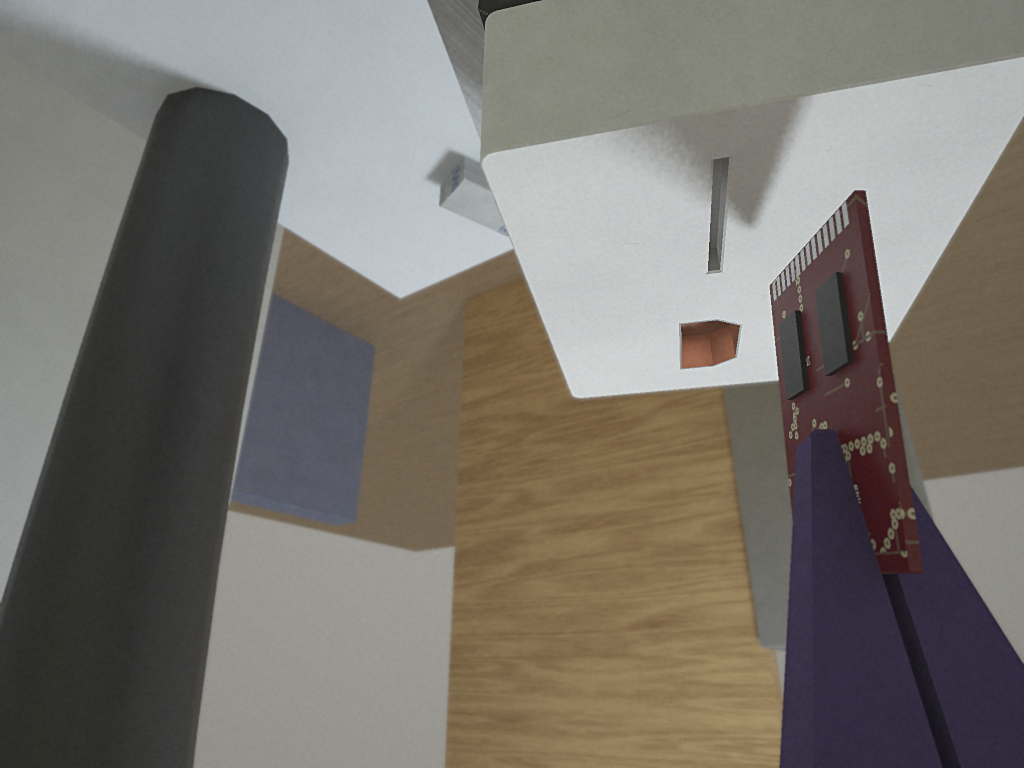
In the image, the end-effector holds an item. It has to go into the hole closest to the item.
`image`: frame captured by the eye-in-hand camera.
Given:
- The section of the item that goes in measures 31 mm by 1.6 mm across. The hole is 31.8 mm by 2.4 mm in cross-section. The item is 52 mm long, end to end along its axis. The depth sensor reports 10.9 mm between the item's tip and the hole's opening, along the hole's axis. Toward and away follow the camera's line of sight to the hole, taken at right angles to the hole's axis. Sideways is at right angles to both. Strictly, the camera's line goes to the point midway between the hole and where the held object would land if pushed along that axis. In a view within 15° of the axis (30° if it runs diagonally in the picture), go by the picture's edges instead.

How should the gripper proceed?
Tilt the item's rear end 5° to the right and 7° nearer to the camera, pivoting on its tip. Turn it 14° anticlockwise, as seen from its rear end. Shift the item 14 mm to the left and 3 mm further from the camera. Then guide it straight in.

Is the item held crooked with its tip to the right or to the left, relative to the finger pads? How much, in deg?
Right, 1°

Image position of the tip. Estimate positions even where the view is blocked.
[810, 243]

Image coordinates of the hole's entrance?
[717, 222]

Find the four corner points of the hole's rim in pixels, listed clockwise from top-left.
[713, 161], [729, 158], [720, 271], [707, 273]

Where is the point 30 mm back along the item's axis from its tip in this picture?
[832, 423]

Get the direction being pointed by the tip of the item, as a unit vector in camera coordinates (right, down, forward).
[0.02, -0.96, 0.28]

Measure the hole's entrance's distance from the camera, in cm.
12.6 cm

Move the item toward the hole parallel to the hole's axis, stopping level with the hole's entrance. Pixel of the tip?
[798, 191]

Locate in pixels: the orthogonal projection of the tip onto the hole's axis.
[725, 272]
